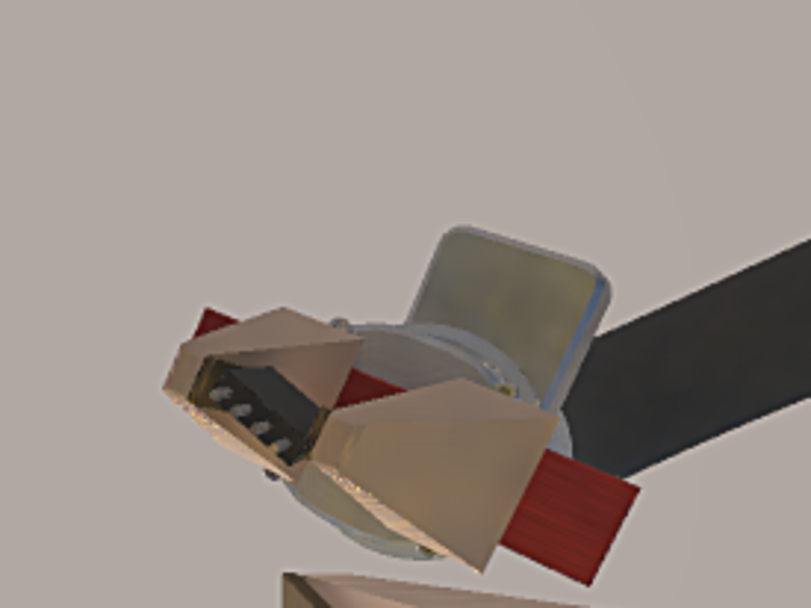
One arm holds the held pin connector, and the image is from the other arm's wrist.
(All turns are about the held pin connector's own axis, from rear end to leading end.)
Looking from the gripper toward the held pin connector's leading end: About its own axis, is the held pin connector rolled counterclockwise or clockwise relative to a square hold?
counterclockwise
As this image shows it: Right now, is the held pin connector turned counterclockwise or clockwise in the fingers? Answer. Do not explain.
clockwise
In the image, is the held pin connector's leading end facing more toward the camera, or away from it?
toward
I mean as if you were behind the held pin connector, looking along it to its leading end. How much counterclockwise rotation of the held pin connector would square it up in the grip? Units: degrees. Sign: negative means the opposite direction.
-18
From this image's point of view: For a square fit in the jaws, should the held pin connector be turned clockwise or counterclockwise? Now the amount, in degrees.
18° counterclockwise
